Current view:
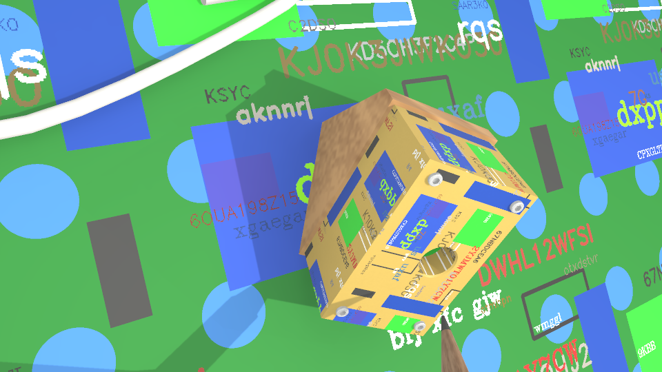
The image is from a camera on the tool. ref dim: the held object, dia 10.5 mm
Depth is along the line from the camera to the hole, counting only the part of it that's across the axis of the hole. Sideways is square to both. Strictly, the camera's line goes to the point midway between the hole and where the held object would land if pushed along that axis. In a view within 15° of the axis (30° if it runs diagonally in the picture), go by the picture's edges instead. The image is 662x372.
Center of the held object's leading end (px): (442, 316)
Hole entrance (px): (437, 262)
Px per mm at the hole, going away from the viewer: 1.9
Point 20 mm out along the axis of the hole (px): (461, 307)
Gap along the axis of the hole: 19.8 mm
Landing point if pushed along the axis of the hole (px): (421, 271)

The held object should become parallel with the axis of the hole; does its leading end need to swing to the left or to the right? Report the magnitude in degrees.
11 deg left

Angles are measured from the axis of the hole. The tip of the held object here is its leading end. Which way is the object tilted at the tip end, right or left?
Right
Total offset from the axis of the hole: 6.5 mm
